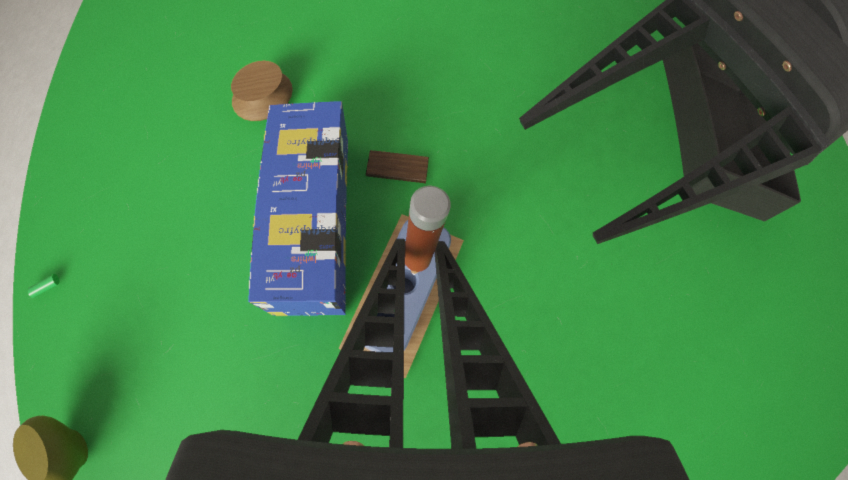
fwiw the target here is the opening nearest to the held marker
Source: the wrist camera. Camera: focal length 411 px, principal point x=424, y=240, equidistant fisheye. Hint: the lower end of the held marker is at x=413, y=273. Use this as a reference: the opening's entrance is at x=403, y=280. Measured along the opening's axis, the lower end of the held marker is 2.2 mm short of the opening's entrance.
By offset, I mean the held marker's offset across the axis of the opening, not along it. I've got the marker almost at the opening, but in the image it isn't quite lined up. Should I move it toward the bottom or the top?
bottom
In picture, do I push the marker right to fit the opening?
No
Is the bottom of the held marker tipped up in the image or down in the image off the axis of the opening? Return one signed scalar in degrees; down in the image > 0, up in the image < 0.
0
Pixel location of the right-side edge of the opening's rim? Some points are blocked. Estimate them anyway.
x=416, y=280
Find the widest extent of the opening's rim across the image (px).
26 px
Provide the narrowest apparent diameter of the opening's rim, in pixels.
25 px
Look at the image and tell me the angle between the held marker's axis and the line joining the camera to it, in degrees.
14°
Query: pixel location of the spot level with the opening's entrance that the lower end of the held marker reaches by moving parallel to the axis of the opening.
x=413, y=274
